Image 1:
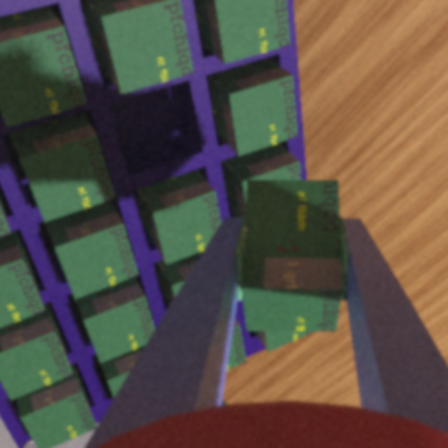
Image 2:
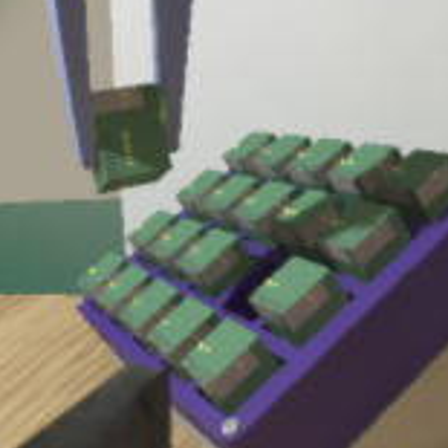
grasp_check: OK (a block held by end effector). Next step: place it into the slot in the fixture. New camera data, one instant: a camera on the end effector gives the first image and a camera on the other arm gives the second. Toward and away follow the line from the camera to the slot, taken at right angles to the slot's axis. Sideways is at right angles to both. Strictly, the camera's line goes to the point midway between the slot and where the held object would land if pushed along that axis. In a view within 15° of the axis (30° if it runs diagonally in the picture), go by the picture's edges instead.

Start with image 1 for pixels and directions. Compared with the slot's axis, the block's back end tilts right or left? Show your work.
Leading end at [292, 206]
30 mm back along its center line: [291, 297]
If it were straight, that would be at [346, 262]
The difference has a component of 64.5 px left
At about 3.79 px/mm, that's 64.5 / 3.79 = 17.0 mm
Its back end leans asin(17.0 / 30) = 35° that way, so its leading end points right
Answer: left
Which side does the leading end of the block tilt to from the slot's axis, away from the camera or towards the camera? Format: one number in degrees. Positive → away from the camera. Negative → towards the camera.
-5
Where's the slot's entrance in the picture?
[158, 129]
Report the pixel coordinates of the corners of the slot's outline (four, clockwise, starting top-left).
[108, 103], [189, 80], [203, 152], [128, 176]
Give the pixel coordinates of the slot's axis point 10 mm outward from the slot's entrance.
[167, 140]
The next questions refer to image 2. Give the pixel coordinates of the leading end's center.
[133, 181]
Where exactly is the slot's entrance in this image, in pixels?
[261, 290]
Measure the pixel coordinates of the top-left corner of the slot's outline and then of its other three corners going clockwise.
[220, 305], [269, 261], [304, 275], [252, 323]
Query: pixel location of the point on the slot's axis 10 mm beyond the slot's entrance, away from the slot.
[249, 273]
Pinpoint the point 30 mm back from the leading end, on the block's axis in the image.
[117, 107]
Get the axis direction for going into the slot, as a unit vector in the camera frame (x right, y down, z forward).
[0.47, 0.67, 0.58]
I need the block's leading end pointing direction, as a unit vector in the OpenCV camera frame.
[0.23, 0.97, 0.12]
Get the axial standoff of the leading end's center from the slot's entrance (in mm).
74.2 mm
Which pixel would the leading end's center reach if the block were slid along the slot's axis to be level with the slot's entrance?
[235, 318]
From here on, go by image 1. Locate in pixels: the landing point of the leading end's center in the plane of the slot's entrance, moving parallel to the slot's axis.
[199, 110]
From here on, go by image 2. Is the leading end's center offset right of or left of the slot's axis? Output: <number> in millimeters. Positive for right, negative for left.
-15.7
